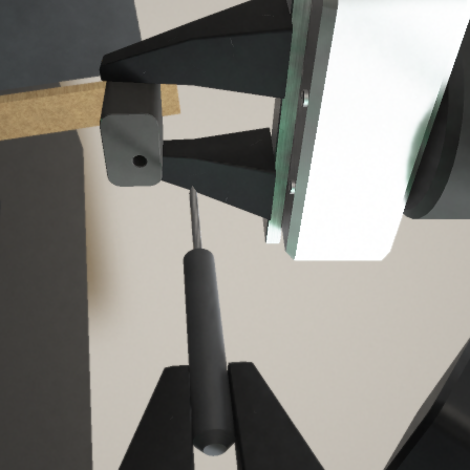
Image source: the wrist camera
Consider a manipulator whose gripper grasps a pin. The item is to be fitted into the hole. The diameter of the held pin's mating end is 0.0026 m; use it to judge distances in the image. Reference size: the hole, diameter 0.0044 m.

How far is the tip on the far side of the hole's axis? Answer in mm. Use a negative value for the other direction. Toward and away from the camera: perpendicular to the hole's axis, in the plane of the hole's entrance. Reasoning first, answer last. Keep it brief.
Tip at [192, 186], hole at [139, 161]
Gap along the axis ≈ 0.2 mm
Pushed straight in, it lands at [192, 186]
Its miss has a component of 23.2 px farther from the camera
Scale that way ≈ 2.43 px/mm
Offset = 23.2 / 2.43 = 9.5 mm
Final answer: 9.5
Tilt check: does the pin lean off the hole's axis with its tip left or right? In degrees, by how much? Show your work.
Tip at [192, 186]
50 mm back along its center line: [201, 294]
If it were straight, that would be at [196, 306]
The difference has a component of 4.0 px right
At about 3.77 px/mm, that's 4.0 / 3.77 = 1.1 mm
Its tail end leans asin(1.1 / 50) = 1° that way, so its tip points left
Final answer: Left, 1 deg
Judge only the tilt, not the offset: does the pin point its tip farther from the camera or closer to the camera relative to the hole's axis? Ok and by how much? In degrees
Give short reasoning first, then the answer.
If it were straight, the pin would be seen about 40° from end-on
It's seen about 34° from end-on
Its tail end leans 40 - 34 = 6° closer to the camera, so its tip points farther from the camera
Final answer: Farther, 6 deg
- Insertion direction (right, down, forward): [-0.05, -0.71, 0.70]
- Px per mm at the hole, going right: 3.2
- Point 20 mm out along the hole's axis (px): [136, 203]
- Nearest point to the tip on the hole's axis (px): [139, 161]
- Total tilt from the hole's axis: 6 deg
